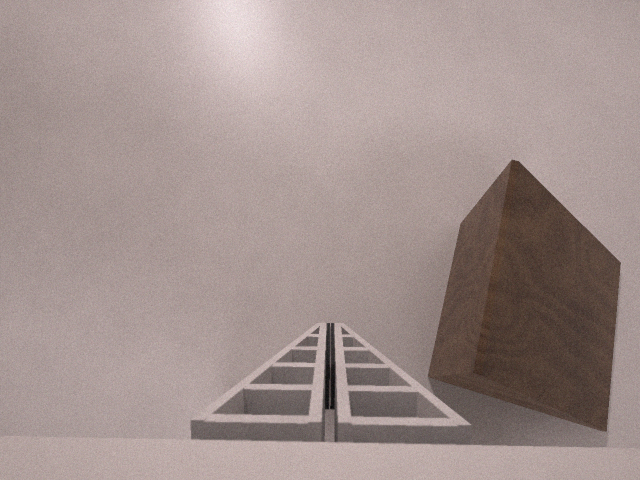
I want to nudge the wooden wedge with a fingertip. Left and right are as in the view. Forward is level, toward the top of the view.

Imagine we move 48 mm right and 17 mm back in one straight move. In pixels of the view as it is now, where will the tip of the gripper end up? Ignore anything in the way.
(477, 393)

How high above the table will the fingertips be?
8 mm

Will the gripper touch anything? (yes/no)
yes
